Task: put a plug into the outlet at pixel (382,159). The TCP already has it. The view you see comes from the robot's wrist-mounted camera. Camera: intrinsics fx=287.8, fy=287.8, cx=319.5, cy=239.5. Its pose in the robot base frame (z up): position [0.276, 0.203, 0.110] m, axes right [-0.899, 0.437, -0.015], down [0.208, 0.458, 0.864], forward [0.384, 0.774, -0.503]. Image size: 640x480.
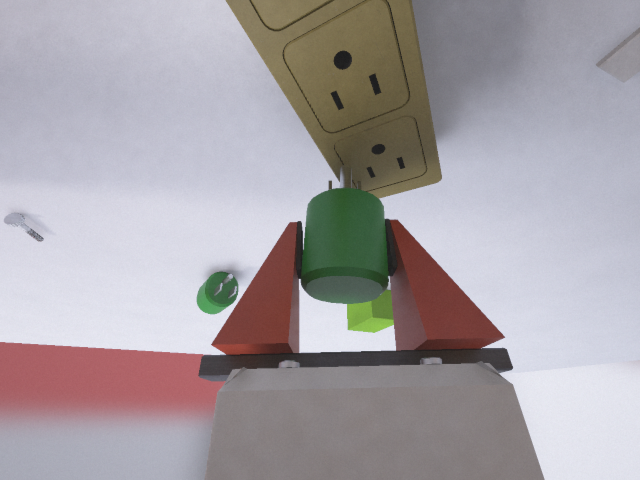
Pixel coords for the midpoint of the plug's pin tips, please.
[345, 177]

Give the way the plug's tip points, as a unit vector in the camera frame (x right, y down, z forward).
[0.05, -0.88, 0.48]

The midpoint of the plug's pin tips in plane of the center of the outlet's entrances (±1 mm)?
yes

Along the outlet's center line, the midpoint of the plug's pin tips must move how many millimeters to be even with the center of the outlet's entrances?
0.6 mm

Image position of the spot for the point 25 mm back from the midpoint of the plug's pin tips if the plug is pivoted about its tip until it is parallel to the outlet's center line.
[347, 225]

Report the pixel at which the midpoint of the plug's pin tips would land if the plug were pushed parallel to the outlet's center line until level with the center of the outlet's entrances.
[345, 176]

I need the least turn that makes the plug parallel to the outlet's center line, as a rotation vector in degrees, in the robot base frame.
[0, -3, 0]

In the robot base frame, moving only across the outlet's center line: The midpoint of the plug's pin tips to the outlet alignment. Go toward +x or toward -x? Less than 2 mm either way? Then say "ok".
-x

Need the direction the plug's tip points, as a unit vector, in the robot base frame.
[-0.04, -0.01, -1.00]

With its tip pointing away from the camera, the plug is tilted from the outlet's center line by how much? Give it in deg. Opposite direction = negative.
-1

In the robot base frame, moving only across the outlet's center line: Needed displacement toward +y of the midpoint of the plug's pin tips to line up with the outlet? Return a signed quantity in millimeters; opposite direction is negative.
-2.6

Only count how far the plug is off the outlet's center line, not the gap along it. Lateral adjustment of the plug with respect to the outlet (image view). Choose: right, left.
Right

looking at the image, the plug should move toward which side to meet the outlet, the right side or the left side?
the right side

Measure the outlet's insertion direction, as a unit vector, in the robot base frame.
[0.00, 0.00, -1.00]

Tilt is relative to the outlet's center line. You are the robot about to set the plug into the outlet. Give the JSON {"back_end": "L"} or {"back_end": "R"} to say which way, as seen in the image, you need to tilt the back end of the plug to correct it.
{"back_end": "R"}

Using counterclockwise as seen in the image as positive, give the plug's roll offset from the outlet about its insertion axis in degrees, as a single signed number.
-25

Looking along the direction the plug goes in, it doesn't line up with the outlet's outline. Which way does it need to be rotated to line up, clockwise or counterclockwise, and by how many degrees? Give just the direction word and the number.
counterclockwise 25

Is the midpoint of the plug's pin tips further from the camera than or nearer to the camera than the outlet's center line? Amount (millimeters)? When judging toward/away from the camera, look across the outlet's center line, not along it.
further, 7.0 mm

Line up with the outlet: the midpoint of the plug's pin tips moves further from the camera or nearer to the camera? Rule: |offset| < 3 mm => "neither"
nearer

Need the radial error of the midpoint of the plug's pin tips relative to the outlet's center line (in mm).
17.4 mm
